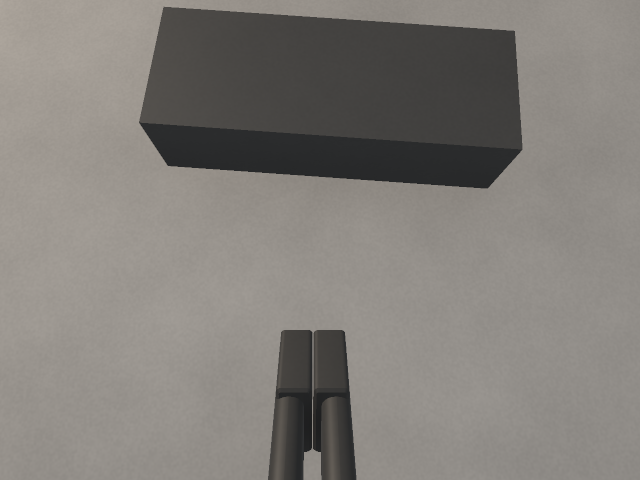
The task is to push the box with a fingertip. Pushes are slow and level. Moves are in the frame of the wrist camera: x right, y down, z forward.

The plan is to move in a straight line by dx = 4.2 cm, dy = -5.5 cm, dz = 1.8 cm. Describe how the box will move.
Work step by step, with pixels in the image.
The push goes from [312, 360] to [492, 107].
In the image, it goes mostly up.
The center of mass is at [332, 101].
The push's line passes right of the center of mass.
Pushing up, right of the center of mass, turns it counterclockwise.
Answer: It slides, and turns counterclockwise by about 25° (seen from above).

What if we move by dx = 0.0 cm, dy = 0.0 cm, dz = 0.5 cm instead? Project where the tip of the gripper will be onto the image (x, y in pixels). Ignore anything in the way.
[313, 354]

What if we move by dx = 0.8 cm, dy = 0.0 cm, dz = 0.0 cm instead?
[352, 360]

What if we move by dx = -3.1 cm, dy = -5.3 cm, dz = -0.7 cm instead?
[145, 81]
